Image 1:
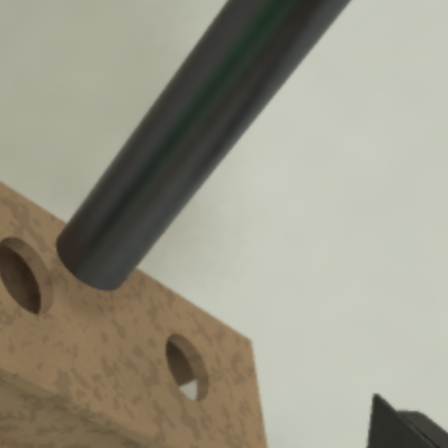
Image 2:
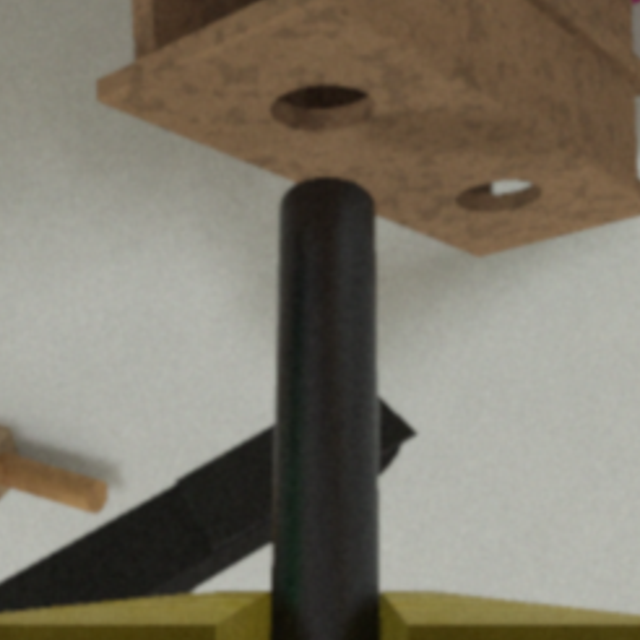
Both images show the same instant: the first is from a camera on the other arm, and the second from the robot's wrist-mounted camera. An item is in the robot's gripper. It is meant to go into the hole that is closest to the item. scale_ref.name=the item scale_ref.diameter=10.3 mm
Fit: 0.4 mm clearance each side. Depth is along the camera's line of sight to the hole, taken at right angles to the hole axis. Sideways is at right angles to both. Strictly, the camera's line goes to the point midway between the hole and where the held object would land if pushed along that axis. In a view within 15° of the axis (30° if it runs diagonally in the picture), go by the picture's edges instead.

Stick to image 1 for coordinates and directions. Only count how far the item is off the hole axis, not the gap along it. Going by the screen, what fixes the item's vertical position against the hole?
Bring it higher
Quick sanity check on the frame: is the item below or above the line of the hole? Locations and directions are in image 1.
Below
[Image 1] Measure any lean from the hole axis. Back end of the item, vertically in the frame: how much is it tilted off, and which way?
19°, up
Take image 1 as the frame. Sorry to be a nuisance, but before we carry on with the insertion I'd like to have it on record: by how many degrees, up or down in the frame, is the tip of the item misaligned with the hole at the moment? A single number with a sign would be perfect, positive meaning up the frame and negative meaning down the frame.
-19°
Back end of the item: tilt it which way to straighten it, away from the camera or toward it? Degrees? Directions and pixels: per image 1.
Away from the camera, 7°
